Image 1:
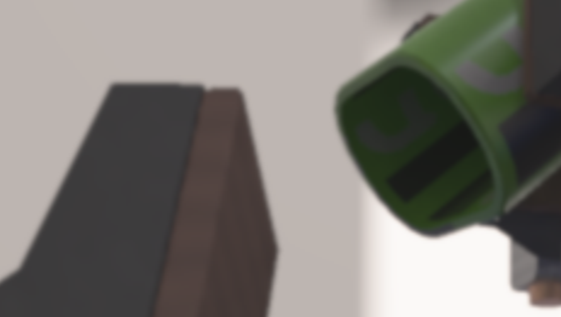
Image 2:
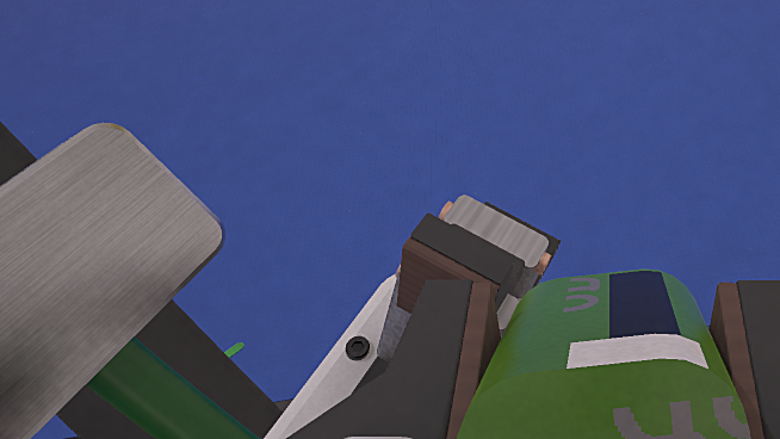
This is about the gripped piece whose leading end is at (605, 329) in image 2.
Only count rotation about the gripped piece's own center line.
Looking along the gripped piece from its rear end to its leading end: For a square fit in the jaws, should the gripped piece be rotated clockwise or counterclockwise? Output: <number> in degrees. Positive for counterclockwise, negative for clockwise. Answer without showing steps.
-6.6
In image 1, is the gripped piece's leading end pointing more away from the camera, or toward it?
toward
